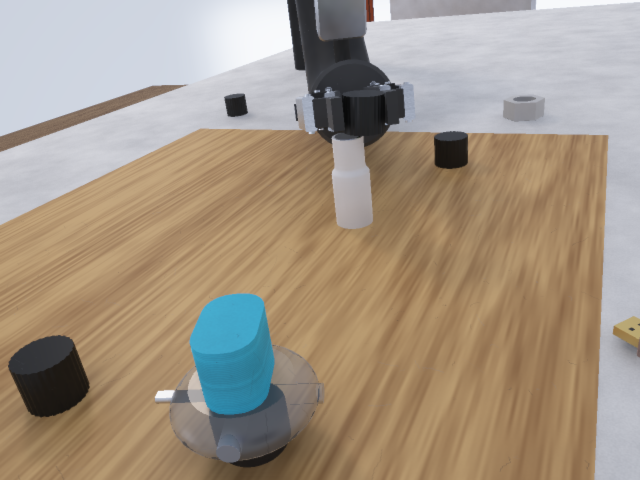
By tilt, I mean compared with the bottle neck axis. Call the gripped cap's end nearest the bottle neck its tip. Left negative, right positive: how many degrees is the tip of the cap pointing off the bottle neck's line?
-4°

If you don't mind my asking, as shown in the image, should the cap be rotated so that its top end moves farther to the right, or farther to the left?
Its top end should move 4° farther to the left.

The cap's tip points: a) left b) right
a

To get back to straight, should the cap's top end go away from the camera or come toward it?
Toward

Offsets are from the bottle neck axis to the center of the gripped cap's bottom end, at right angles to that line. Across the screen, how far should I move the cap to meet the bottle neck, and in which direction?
10 mm to the left
